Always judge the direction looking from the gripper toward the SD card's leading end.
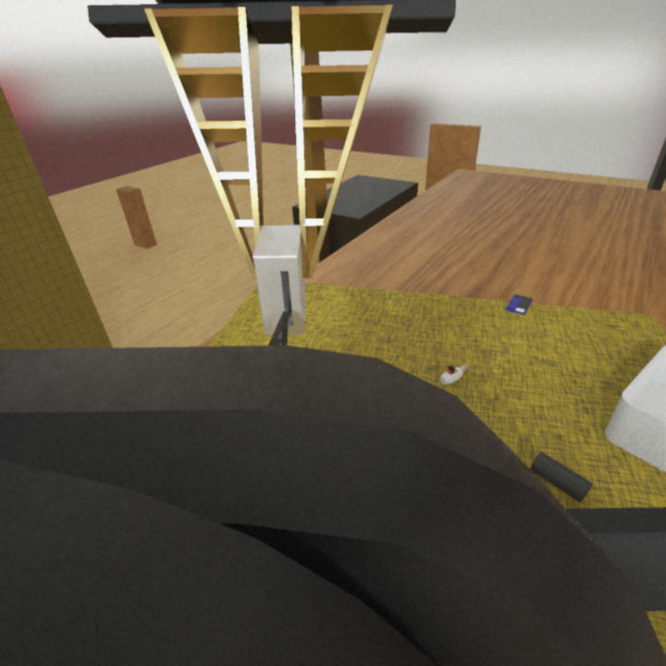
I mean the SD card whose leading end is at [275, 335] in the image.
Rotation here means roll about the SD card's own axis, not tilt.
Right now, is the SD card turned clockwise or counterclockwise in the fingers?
clockwise
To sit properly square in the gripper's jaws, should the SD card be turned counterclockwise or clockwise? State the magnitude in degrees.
counterclockwise, 24°
